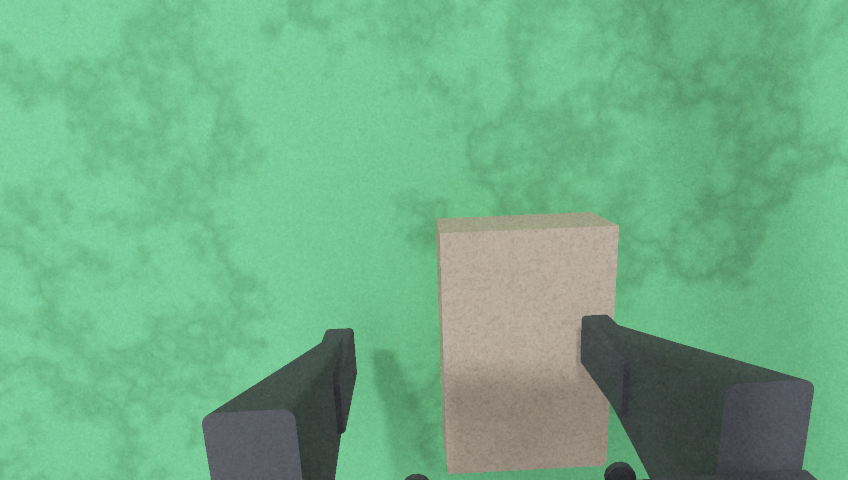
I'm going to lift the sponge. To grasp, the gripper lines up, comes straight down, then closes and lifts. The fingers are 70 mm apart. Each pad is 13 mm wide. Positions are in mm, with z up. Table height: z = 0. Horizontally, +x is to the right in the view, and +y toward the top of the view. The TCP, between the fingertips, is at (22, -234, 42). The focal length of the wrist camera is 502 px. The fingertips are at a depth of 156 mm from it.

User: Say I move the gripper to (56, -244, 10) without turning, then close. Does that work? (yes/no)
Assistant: no

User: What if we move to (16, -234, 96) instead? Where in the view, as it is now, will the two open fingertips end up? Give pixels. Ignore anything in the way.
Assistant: (300, 471) and (640, 451)

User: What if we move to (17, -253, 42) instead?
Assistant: (342, 405) and (561, 393)

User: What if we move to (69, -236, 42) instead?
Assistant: (507, 353) and (728, 341)

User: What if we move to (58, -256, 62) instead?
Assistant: (481, 452) and (726, 438)

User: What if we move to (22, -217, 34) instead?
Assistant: (356, 289) and (576, 278)
